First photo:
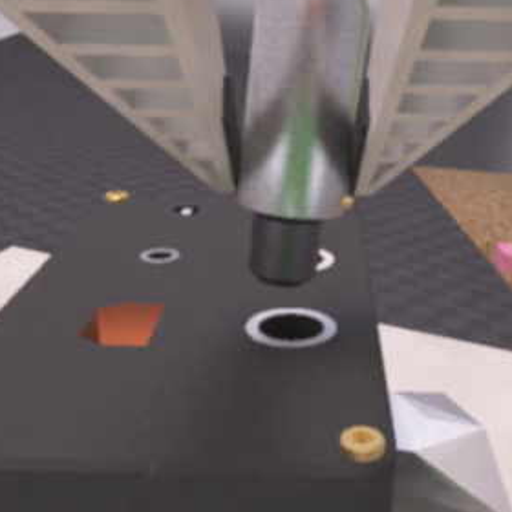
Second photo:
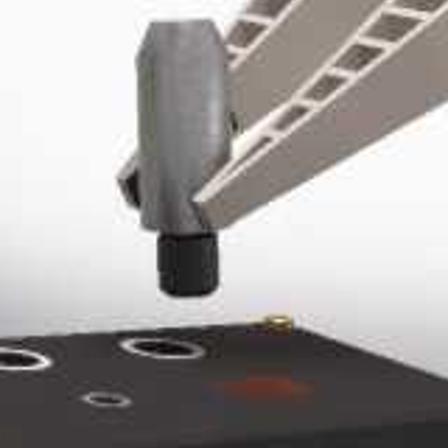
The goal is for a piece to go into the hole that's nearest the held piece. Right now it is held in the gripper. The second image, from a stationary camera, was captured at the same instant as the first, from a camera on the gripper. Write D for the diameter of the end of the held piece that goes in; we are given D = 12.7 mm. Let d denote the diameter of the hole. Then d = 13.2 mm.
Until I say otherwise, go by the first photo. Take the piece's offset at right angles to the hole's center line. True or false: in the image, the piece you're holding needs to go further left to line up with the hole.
False
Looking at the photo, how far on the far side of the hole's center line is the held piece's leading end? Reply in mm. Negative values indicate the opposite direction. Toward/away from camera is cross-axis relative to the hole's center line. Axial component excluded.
-4
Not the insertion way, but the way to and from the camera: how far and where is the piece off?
4 mm too close to the camera
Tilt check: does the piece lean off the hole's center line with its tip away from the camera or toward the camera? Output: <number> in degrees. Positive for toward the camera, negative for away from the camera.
+5
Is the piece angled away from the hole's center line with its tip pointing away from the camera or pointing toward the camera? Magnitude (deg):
toward, 5°
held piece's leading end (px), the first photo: (281, 280)
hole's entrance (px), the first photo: (291, 326)
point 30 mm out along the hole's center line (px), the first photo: (292, 176)
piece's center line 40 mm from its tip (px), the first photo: (307, 55)
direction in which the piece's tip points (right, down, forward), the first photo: [-0.12, 0.95, 0.30]
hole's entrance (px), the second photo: (162, 348)
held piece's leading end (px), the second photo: (189, 295)
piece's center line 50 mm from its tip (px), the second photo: (182, 45)
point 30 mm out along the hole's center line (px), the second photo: (177, 203)
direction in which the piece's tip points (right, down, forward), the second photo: [0.04, 0.95, 0.30]
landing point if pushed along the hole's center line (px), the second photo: (183, 349)
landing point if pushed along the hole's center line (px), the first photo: (281, 335)
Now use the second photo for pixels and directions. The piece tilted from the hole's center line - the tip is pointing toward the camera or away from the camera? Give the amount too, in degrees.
toward, 2°
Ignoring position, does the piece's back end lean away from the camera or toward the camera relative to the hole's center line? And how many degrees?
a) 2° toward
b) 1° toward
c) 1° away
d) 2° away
d
